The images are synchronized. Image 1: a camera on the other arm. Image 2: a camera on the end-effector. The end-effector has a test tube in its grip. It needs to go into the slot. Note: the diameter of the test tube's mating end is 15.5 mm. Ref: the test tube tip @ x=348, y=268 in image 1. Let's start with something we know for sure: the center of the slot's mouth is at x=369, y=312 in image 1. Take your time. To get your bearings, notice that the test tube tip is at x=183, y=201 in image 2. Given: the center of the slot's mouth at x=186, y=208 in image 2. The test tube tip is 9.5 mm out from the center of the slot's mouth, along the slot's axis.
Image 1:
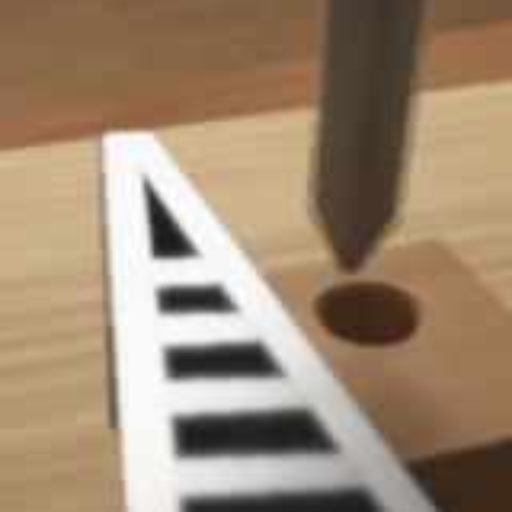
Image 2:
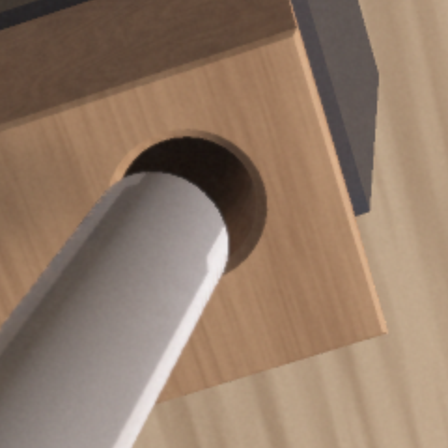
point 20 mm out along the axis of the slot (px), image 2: x=189, y=267
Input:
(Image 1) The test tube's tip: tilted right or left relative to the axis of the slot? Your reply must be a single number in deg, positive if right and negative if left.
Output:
-2
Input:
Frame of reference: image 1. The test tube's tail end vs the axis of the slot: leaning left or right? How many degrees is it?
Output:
right, 2 degrees
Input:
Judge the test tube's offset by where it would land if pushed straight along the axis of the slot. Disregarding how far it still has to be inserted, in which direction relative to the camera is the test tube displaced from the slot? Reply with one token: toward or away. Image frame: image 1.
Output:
toward
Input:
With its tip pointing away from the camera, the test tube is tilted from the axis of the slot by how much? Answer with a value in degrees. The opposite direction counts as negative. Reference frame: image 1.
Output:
12
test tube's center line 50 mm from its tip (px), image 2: x=73, y=373
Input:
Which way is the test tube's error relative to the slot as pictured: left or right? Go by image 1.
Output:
Left
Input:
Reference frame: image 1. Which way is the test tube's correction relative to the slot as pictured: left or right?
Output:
Right
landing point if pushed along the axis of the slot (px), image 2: x=182, y=175
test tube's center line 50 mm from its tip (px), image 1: x=373, y=20
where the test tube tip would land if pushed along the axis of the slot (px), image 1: x=345, y=315
